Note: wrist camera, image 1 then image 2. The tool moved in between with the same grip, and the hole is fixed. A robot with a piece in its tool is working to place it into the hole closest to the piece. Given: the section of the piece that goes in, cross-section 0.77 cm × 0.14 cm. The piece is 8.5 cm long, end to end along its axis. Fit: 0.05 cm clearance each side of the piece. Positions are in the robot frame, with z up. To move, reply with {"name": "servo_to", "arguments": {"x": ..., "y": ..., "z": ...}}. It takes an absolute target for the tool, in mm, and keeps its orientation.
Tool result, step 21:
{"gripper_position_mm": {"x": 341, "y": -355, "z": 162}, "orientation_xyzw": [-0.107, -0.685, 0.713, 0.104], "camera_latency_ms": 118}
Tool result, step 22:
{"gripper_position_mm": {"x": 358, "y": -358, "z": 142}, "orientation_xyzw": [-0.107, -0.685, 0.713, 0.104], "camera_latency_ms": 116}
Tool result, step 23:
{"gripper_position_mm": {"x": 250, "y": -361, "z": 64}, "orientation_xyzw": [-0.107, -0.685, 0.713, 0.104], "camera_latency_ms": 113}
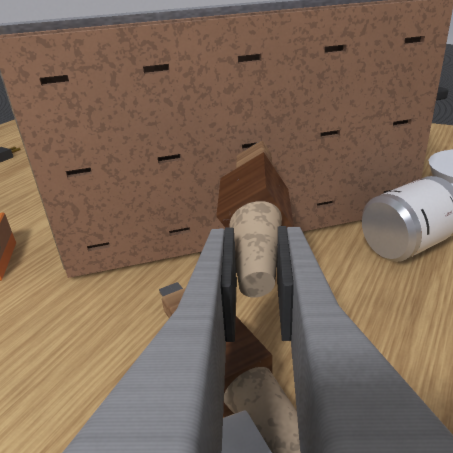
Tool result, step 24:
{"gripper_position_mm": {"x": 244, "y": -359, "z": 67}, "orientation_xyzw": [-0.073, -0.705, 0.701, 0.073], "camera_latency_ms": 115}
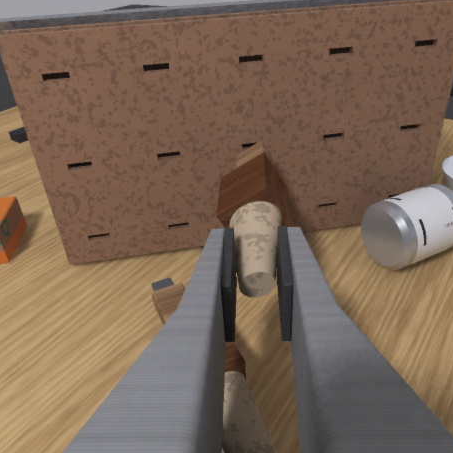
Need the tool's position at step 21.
{"x": 341, "y": -355, "z": 162}
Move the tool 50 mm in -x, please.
{"name": "servo_to", "arguments": {"x": 194, "y": -359, "z": 67}}
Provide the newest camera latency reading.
115 ms
